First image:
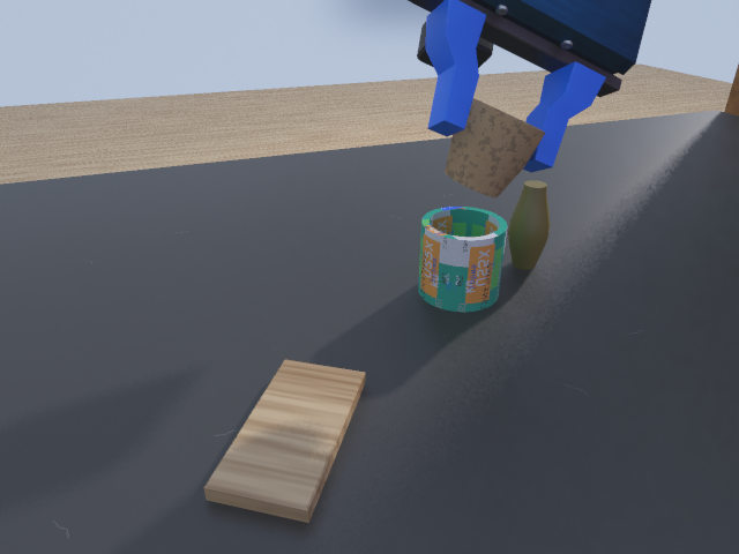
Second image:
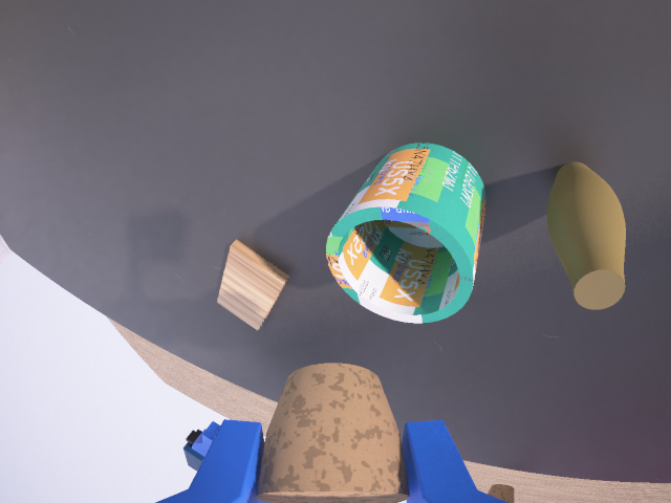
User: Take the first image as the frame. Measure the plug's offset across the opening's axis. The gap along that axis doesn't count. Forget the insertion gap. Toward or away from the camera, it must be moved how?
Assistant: Away from the camera

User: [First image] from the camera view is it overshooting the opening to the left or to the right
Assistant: to the right

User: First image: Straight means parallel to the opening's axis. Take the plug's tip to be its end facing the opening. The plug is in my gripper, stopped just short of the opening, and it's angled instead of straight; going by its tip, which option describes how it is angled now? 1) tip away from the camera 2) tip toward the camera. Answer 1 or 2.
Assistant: 2

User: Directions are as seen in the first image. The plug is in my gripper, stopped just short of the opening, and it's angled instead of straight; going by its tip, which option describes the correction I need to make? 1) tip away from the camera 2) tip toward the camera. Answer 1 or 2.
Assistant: 1

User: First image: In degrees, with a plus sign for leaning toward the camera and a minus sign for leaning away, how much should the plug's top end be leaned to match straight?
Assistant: +10°

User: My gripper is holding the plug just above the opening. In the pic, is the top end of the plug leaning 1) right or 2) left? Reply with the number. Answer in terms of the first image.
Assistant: 1
